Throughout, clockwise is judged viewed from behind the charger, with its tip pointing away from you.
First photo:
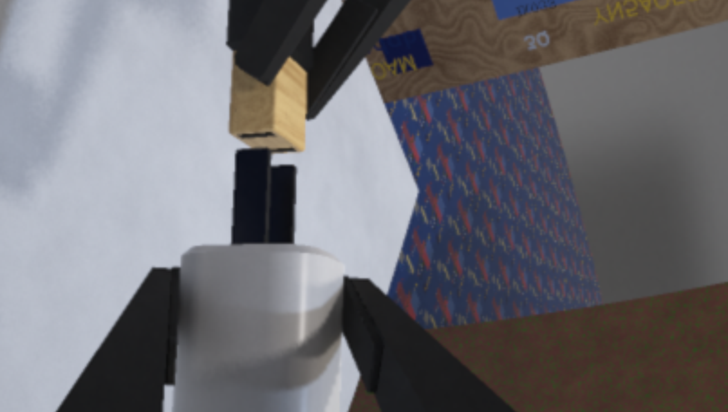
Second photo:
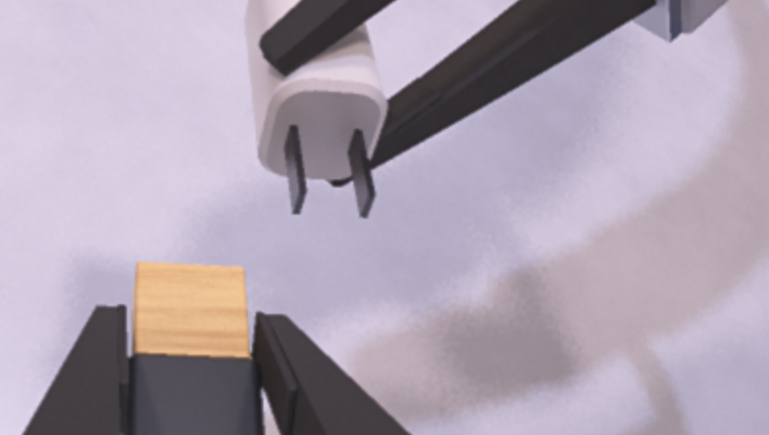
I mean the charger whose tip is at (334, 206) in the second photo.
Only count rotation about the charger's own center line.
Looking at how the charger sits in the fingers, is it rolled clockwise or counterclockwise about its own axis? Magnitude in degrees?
counterclockwise, 29 deg
